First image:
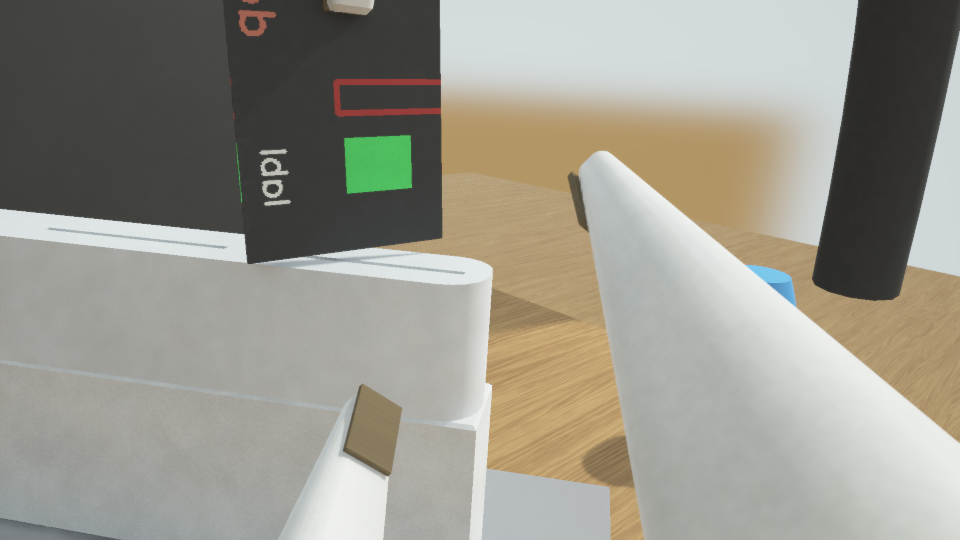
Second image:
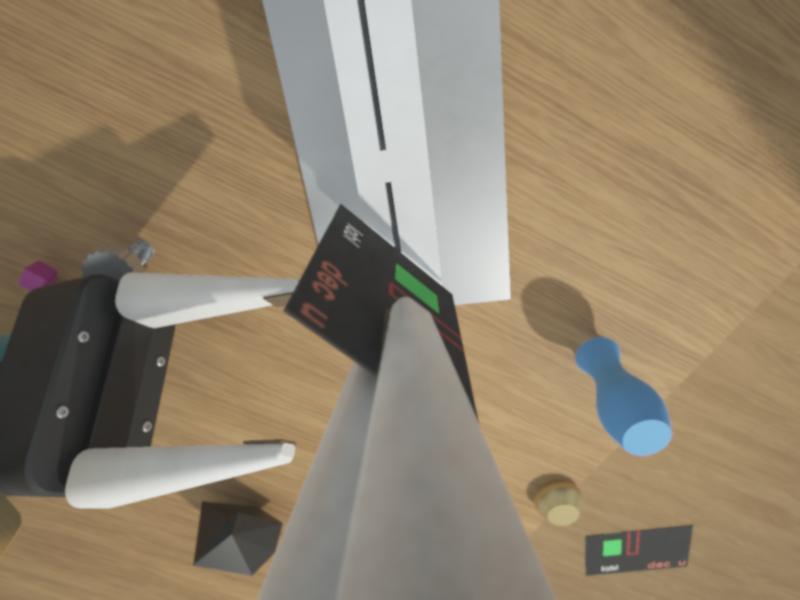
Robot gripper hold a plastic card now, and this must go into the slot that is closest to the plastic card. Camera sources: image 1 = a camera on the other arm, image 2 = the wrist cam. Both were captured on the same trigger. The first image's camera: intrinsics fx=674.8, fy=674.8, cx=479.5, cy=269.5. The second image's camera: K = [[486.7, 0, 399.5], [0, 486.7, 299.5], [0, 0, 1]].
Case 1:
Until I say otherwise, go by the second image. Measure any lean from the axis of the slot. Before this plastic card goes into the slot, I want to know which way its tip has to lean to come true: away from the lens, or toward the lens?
Toward the lens
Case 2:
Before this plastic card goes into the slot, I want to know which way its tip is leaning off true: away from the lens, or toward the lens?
Away from the lens
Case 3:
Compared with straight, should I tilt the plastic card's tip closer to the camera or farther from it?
Closer to the camera.
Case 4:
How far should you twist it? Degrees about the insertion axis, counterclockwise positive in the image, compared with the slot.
-41.9
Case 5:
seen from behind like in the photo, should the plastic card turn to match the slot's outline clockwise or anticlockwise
clockwise
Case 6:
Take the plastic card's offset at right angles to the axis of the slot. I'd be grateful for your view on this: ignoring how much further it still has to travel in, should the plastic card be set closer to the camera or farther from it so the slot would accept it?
farther
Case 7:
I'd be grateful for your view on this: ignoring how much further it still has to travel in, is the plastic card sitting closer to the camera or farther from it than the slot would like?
closer
